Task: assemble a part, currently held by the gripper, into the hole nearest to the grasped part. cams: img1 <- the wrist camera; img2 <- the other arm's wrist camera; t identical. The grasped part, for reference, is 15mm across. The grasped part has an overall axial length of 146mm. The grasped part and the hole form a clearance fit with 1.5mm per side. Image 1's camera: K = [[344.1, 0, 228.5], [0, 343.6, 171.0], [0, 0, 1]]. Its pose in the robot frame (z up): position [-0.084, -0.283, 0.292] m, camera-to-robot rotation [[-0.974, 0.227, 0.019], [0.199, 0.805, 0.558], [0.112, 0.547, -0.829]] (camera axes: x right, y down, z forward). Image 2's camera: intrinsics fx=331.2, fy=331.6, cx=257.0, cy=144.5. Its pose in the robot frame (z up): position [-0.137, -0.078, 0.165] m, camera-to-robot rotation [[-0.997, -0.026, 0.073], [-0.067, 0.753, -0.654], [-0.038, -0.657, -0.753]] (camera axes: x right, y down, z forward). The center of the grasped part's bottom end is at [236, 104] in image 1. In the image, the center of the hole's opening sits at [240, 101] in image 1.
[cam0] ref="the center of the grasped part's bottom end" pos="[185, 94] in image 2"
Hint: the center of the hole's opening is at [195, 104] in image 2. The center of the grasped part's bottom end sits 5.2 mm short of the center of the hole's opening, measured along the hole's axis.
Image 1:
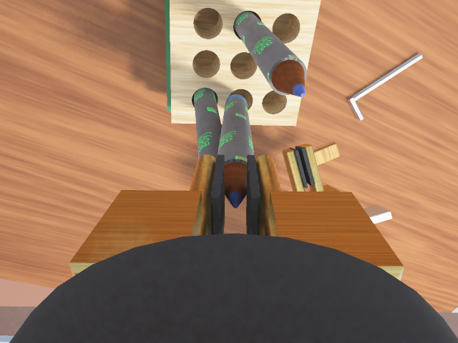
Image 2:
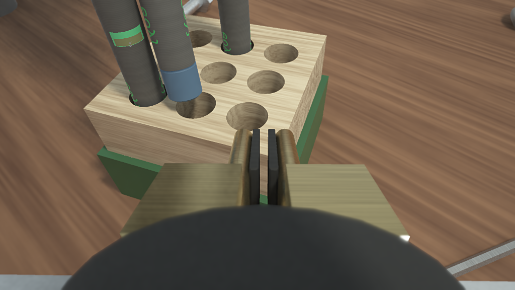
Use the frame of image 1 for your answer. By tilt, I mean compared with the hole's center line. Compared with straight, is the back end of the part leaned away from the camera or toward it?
Toward the camera

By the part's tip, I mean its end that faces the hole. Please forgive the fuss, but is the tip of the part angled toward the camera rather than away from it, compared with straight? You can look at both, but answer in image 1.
No

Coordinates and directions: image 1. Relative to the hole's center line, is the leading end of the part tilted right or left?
right

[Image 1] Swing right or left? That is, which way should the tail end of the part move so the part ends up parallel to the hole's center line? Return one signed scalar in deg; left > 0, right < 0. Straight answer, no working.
-4
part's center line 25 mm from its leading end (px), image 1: [236, 113]
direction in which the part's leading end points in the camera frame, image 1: [0.02, -0.38, 0.92]
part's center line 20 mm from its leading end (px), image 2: [174, 50]
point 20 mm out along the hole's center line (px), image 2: [187, 67]
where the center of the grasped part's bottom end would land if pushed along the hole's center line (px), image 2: [188, 103]
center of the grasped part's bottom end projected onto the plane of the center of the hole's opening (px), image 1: [235, 102]
